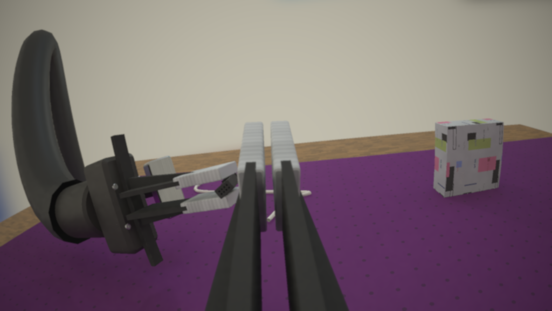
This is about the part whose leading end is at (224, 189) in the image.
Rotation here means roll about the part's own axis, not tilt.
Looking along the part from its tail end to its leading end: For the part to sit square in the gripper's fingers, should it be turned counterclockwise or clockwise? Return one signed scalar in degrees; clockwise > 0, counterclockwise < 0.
-26

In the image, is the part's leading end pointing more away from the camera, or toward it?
toward

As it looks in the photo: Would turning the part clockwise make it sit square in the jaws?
yes

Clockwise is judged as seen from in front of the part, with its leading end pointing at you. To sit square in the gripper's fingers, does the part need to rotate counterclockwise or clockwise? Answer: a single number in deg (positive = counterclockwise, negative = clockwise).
-26
